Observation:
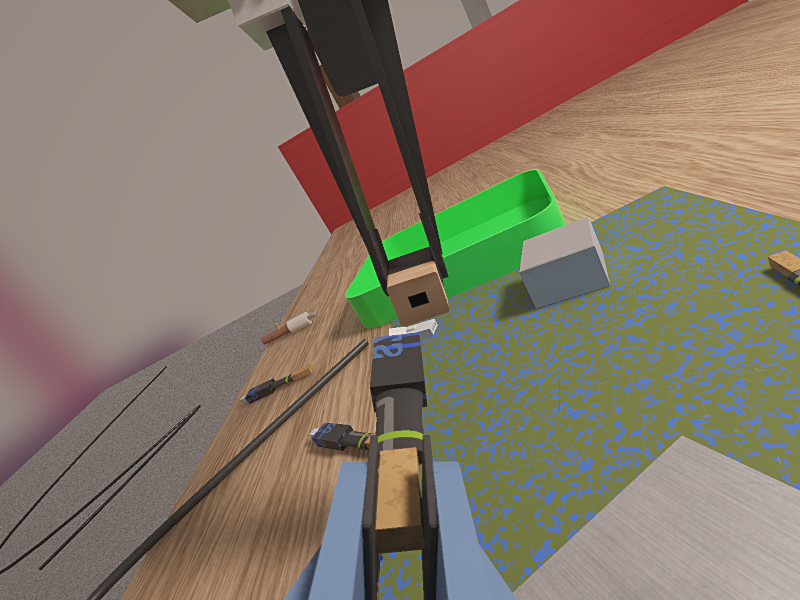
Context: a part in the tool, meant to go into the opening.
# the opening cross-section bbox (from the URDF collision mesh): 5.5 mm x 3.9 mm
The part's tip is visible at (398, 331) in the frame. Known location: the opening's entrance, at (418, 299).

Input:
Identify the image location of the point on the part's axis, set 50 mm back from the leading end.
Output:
(399, 451)
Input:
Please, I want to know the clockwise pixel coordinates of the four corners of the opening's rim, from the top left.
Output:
(408, 297), (424, 292), (428, 302), (412, 307)
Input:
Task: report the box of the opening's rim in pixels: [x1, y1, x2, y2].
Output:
[408, 292, 428, 307]
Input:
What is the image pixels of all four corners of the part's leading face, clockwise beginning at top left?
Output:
(390, 328), (404, 326), (406, 335), (391, 337)
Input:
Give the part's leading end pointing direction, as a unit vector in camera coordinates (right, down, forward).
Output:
[-0.01, -0.38, 0.93]
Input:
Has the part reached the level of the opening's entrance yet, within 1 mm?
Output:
No
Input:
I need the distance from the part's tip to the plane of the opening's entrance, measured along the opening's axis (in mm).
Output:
16 mm
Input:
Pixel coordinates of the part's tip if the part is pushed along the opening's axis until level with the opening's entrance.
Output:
(398, 307)
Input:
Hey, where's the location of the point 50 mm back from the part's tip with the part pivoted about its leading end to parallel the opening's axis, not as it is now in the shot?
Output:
(399, 463)
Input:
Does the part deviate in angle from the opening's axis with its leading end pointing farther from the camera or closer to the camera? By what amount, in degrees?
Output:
Farther, 3 deg
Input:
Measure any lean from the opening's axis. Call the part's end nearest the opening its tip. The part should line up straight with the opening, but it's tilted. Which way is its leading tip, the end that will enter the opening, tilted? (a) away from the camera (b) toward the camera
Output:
a
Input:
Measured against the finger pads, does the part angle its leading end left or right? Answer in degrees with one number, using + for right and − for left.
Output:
-1
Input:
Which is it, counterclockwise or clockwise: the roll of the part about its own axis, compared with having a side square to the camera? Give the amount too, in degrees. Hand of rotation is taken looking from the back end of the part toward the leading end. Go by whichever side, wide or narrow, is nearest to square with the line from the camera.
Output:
Counterclockwise, 7 deg
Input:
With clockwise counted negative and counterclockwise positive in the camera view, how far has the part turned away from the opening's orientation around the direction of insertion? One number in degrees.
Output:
-12°
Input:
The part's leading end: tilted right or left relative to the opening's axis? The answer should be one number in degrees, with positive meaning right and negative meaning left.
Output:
0
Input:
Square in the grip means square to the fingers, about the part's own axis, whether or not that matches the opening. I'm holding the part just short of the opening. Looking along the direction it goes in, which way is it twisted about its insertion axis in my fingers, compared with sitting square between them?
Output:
Counterclockwise
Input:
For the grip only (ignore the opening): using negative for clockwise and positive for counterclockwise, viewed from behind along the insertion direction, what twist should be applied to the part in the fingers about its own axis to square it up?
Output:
-7°
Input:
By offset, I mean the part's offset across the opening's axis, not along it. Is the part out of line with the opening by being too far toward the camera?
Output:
No
